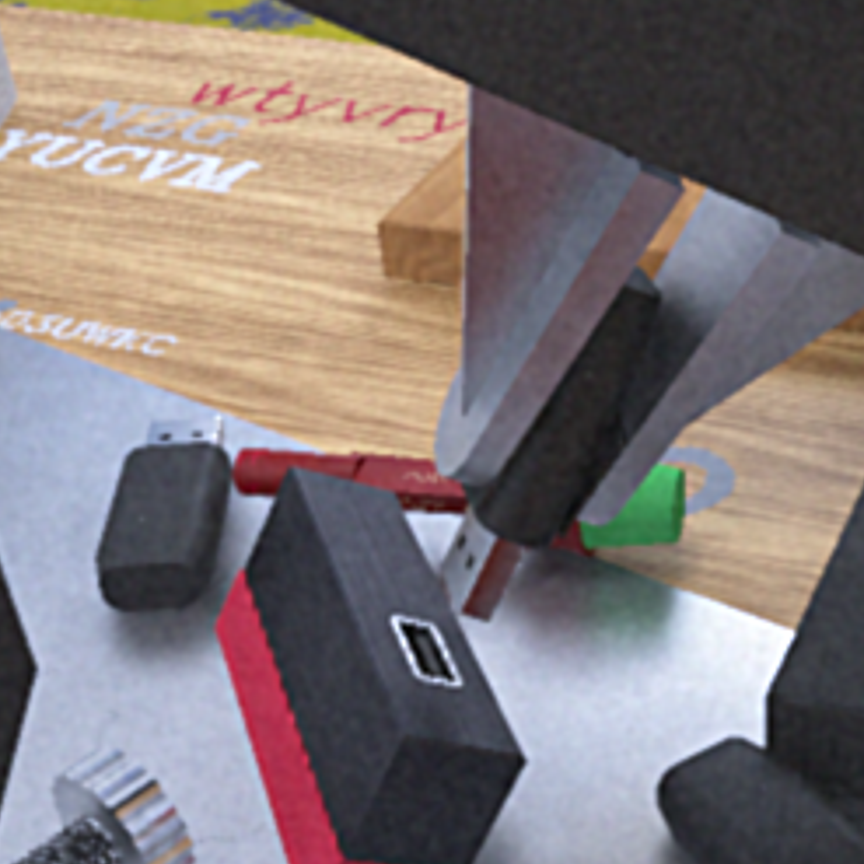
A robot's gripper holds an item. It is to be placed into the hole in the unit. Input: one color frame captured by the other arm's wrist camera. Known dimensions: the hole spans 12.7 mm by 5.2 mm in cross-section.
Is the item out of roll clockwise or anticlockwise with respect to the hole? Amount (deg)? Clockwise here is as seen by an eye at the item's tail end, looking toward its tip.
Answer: Clockwise, 7 degrees
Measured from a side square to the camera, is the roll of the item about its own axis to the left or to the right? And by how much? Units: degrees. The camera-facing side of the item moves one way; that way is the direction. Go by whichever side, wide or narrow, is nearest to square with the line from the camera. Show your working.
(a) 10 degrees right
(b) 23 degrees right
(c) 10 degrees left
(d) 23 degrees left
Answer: Across its tip, its midline runs from (447, 590) to (480, 600)
Square to the camera, that would run from (447, 587) to (480, 603)
So it's rolled about 23° to the right
Answer: b
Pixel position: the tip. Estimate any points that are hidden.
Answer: (464, 595)
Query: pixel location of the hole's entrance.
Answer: (425, 650)
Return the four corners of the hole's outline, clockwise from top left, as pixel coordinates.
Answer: (395, 619), (430, 626), (457, 683), (420, 676)
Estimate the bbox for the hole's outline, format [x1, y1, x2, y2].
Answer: [395, 619, 457, 683]
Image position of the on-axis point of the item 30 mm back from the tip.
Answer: (564, 385)
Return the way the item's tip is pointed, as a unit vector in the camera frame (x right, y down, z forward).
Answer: [-0.44, 0.84, 0.33]
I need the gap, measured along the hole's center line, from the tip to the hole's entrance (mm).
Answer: 10.5 mm
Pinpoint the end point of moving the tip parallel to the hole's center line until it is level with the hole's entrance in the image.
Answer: (430, 663)
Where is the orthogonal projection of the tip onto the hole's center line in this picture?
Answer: (458, 583)
